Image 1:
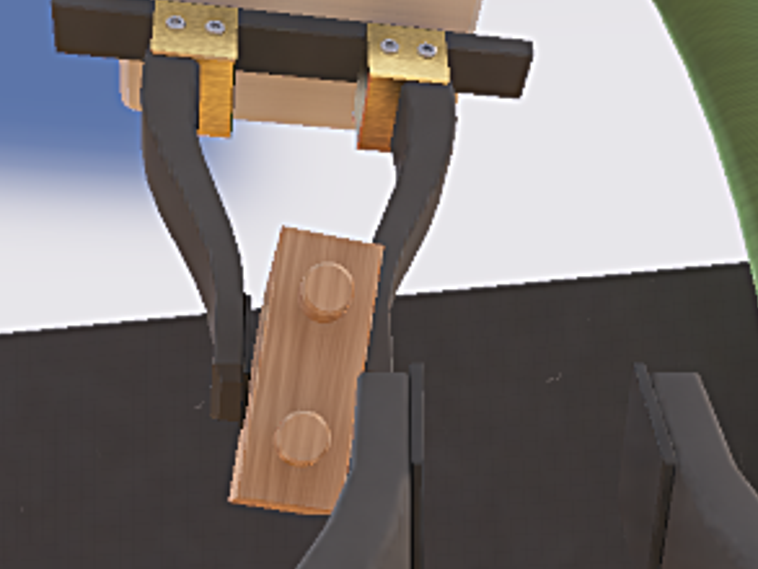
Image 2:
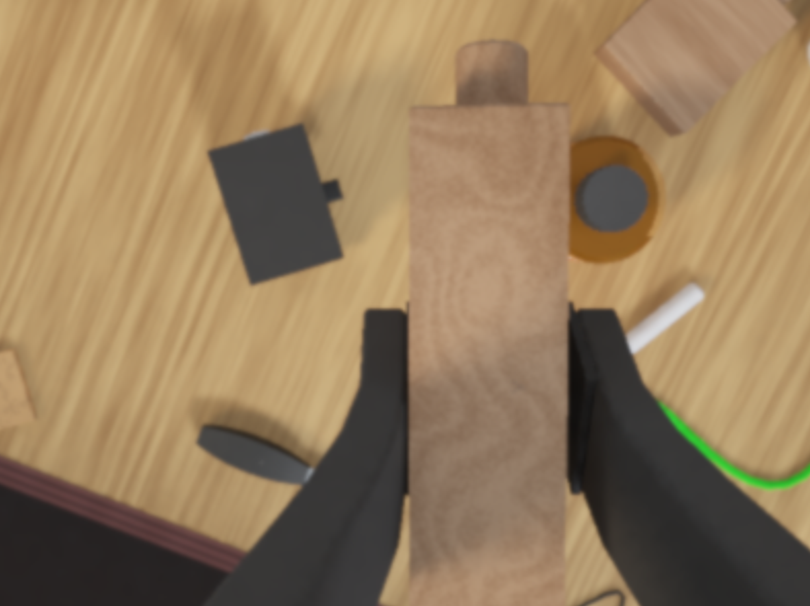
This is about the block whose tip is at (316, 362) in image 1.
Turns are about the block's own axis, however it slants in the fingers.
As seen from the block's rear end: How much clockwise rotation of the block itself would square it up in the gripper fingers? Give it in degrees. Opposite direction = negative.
7
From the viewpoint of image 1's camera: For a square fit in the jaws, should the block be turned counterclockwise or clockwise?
Counterclockwise
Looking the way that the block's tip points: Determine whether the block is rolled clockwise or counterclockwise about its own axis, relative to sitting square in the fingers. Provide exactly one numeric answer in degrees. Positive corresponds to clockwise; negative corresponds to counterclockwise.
-7
